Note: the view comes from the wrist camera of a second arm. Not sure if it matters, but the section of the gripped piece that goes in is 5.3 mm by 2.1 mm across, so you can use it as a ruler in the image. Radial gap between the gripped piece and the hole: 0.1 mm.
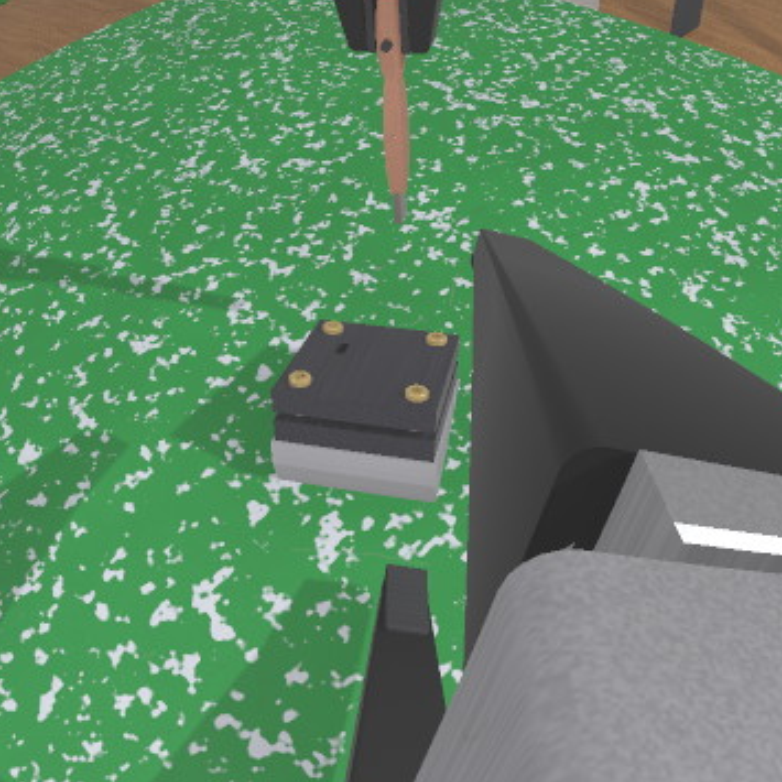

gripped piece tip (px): [400, 218]
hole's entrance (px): [342, 348]
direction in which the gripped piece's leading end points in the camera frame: [0.03, 0.72, 0.69]
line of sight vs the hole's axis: 62°
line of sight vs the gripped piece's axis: 59°
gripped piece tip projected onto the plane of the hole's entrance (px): [398, 321]
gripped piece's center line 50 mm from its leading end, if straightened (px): [405, 26]
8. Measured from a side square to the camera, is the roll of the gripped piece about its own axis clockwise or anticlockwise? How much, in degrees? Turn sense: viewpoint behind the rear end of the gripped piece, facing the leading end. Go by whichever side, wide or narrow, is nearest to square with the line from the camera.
Hard to tell from this view: probably between 54° clockwise and 3° clockwise. I'd look again from closer, or from another side.
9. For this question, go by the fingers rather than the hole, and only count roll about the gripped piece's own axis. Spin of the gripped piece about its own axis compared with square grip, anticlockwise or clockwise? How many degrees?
Hard to tell from this view: probably between 27° clockwise and 23° anticlockwise. A closer look or another angle would help.
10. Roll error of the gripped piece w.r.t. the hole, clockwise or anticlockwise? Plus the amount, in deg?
Unclear from this view: probably between 29° clockwise and 21° anticlockwise. I'd look again from closer, or from another side.
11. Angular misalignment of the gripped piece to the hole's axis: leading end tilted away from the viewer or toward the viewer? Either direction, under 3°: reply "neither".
away
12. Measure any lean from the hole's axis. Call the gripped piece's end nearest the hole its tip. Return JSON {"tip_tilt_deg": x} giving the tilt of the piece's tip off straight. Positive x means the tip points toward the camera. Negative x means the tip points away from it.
{"tip_tilt_deg": -13}
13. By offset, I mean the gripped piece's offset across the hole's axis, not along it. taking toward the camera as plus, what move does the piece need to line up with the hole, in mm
+15.8 mm
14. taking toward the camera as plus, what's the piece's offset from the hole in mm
-15.8 mm
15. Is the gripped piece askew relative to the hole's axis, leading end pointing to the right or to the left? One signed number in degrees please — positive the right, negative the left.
4
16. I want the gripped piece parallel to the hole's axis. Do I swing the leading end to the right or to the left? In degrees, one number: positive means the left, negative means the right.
4
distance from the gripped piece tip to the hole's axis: 21.9 mm
